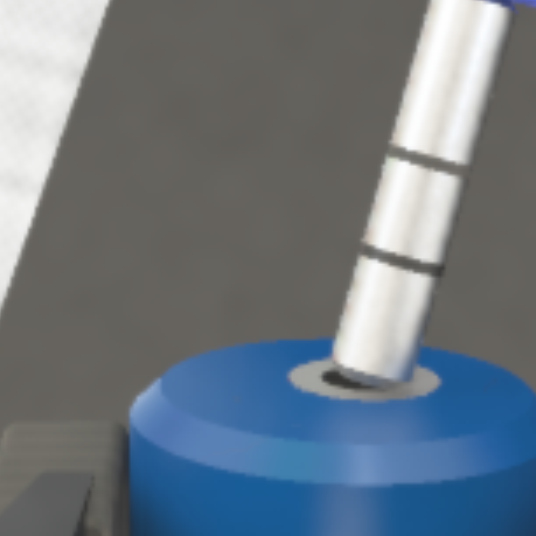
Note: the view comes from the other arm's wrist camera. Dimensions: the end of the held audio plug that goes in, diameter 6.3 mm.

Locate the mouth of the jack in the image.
(364, 378)

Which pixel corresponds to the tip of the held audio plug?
(368, 380)

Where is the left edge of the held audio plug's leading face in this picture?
(339, 373)

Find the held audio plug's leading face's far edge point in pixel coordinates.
(367, 376)

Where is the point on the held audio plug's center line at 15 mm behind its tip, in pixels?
(422, 187)

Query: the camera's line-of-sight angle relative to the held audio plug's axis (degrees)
82°

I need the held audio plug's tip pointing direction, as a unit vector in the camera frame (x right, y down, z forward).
[-0.27, 0.95, 0.16]

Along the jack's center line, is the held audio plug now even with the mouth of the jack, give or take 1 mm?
Yes

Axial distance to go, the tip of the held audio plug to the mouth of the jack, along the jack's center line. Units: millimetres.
0.7 mm

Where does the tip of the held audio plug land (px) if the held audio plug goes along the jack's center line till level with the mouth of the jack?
(367, 390)

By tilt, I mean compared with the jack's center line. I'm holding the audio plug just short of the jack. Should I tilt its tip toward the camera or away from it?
Away from the camera.

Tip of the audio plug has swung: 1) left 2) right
1
